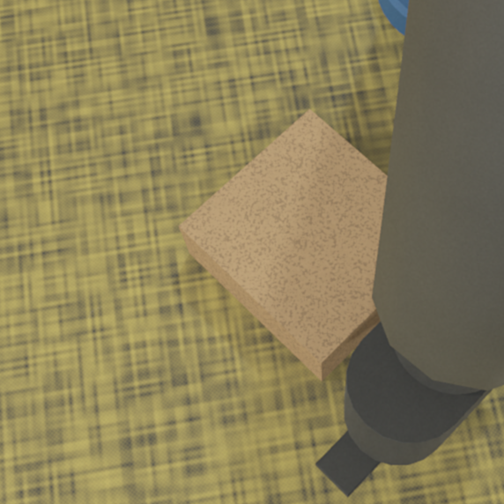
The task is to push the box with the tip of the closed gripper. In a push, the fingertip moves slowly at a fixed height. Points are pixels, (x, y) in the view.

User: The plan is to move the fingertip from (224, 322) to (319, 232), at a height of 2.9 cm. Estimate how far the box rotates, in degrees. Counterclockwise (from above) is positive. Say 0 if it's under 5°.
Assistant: 0
